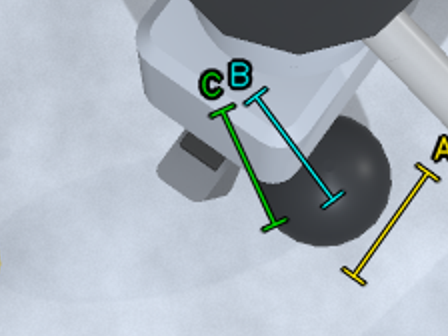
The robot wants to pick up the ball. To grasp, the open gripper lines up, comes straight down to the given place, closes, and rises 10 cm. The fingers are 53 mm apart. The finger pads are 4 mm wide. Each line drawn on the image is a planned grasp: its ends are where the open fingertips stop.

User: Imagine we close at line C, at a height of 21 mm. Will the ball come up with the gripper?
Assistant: No
